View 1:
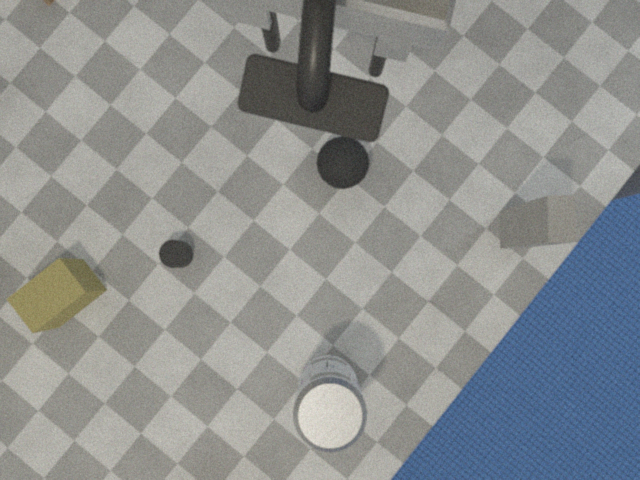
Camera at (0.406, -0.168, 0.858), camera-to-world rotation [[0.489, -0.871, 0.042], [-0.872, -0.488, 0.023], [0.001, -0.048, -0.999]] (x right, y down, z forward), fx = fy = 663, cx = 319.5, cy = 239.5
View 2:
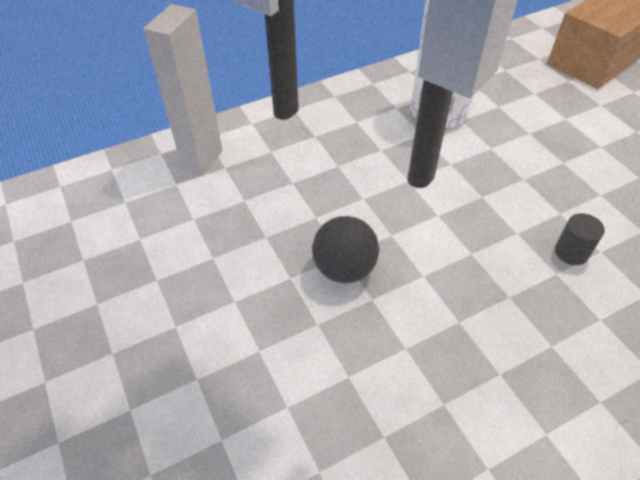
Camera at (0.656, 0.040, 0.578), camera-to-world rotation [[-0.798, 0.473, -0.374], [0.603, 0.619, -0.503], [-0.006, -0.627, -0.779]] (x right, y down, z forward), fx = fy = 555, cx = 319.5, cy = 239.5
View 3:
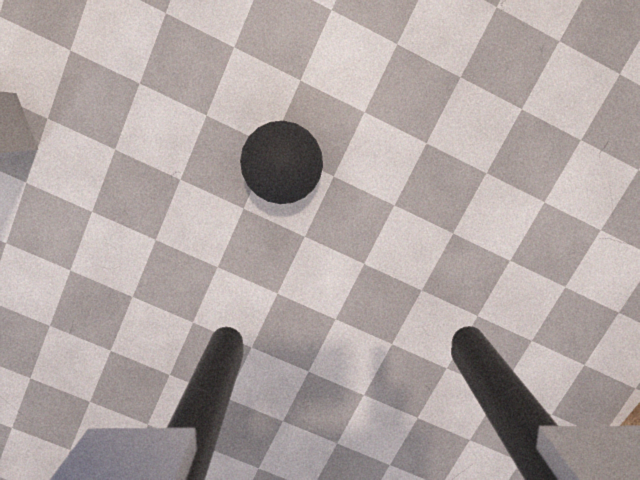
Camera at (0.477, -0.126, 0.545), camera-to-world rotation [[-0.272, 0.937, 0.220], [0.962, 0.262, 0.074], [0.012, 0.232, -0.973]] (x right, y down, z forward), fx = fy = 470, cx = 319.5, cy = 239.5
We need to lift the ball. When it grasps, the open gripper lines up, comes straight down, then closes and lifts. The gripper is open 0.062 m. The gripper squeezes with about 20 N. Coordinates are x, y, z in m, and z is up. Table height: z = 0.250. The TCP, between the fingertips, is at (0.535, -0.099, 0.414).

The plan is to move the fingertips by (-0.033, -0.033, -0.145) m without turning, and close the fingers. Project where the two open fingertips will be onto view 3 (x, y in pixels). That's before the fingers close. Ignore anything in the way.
(237, 168) and (344, 168)

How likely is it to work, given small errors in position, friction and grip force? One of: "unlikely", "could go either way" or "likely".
likely
